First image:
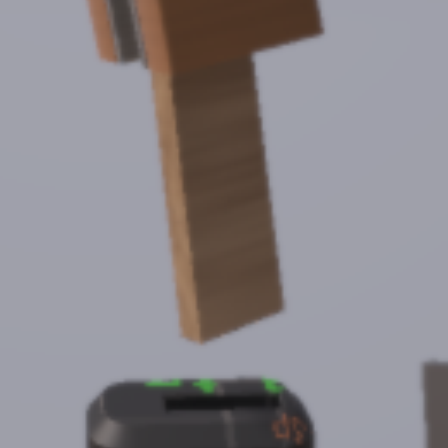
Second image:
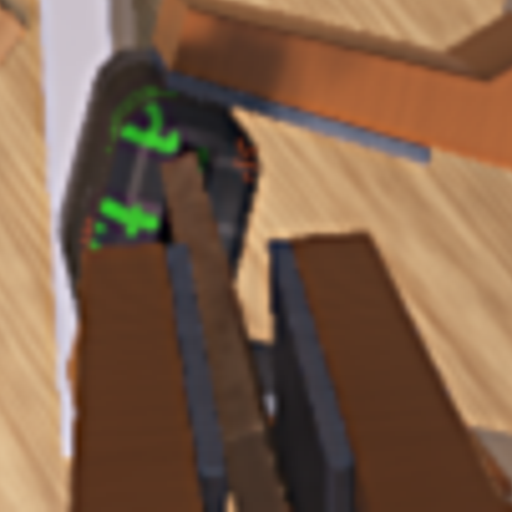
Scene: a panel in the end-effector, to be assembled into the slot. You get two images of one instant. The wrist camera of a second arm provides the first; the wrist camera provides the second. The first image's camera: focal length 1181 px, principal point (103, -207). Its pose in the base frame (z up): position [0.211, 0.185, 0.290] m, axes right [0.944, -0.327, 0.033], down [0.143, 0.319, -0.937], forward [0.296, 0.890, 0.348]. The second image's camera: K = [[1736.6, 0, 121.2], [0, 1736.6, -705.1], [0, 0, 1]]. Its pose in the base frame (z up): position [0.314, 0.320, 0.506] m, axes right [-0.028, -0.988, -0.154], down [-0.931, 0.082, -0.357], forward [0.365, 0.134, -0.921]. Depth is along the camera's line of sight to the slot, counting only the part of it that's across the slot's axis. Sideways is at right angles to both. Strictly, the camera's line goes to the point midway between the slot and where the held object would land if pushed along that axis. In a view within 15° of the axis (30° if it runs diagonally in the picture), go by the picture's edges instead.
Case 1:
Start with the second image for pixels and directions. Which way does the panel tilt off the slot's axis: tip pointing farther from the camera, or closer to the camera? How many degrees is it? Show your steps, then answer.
If it were straight, the panel would be seen about 16° from end-on
It's seen about 20° from end-on
Its rear end leans 20 - 16 = 4° farther from the camera, so its tip points closer to the camera
Answer: closer, 4°
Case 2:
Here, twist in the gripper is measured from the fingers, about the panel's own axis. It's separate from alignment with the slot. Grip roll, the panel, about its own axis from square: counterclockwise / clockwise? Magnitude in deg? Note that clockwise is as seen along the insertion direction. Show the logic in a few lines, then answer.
Across its tip, its midline runs from (180, 230) to (214, 217)
Square in the fingers, that would run from (179, 225) to (215, 223)
So it's rolled about 16° counterclockwise
Answer: counterclockwise, 16°
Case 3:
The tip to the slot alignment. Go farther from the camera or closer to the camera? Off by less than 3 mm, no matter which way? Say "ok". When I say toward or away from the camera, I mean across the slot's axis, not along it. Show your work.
The second image: tip at (197, 224), slot at (182, 215)
The first image: tip at (234, 324), slot at (223, 400)
Let g be the gap along the axis, d the offset away from the second image's camera, and s the offset to the right in the second image
s ≈ 1.1 mm
In the second image it looks 1.6 mm out along the axis: 0.27 g + 0.96 d - 0.01 s = 1.6
In the first image it looks 9.4 mm out along the axis: 0.92 g - 0.3 d - 0.25 s = 9.4
Solving: g = 10.1 mm, d = -1.2 mm
Answer: ok
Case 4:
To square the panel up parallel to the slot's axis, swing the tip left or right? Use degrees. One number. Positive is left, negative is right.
5
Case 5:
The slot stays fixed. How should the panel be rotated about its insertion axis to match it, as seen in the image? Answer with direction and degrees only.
clockwise 34 degrees
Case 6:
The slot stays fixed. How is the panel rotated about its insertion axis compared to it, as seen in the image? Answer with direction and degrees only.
counterclockwise 34 degrees
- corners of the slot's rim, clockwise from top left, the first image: (164, 395), (278, 392), (284, 406), (167, 409)
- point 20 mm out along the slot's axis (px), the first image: (220, 251)
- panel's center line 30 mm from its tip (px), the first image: (207, 103)
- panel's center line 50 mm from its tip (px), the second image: (246, 434)
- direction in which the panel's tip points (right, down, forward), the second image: [-0.04, 0.15, 0.99]
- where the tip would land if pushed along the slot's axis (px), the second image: (186, 201)
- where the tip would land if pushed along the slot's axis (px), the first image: (235, 400)
